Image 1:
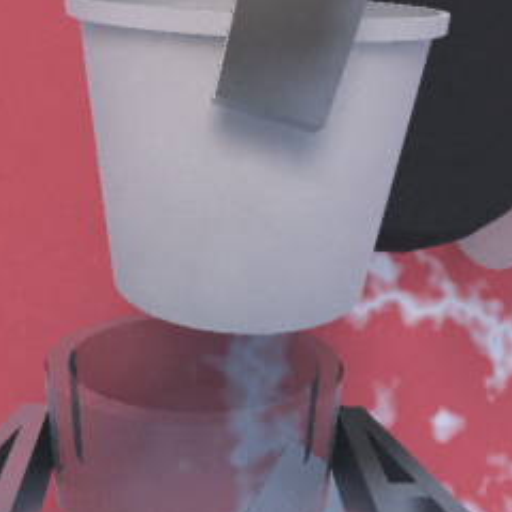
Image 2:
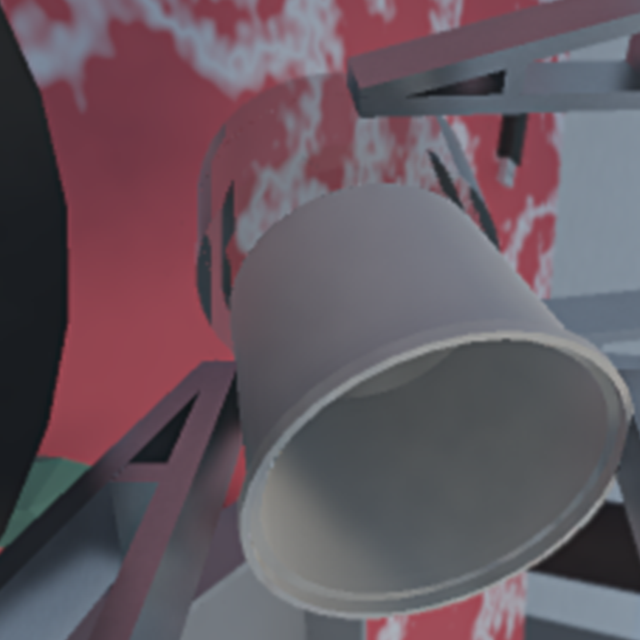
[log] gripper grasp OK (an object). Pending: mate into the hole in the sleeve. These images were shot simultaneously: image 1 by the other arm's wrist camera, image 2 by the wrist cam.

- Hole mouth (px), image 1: [194, 356]
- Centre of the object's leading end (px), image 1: [237, 276]
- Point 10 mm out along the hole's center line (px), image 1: [195, 298]
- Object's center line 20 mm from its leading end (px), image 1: [246, 143]
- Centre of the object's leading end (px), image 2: [365, 300]
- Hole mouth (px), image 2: [353, 279]
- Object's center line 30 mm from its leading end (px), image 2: [430, 448]
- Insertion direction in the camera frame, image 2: [-0.21, -0.65, 0.73]
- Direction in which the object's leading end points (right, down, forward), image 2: [-0.34, -0.63, 0.70]
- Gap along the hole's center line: 13.7 mm
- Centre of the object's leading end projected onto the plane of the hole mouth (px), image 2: [354, 246]
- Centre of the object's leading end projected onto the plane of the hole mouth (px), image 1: [234, 357]
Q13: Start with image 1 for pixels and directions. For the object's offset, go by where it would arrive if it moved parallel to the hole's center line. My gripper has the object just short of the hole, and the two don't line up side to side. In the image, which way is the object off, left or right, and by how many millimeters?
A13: Right, 6.5 mm
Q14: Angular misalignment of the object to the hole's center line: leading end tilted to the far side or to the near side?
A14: Far side
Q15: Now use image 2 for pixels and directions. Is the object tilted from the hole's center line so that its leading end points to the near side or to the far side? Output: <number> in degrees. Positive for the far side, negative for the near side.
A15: -0.7
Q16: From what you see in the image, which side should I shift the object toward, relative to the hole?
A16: The left
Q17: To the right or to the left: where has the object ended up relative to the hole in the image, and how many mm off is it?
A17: To the right, 1.1 mm
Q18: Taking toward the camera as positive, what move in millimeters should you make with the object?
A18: -6.4 mm
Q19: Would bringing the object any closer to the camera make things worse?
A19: Yes
